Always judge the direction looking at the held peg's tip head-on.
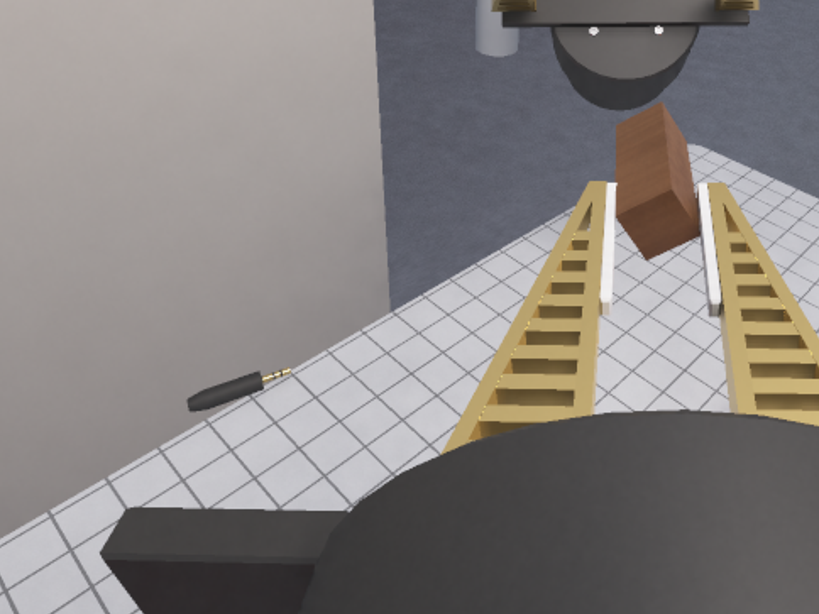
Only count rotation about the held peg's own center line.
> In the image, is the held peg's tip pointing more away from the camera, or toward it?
away

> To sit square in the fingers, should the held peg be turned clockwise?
no
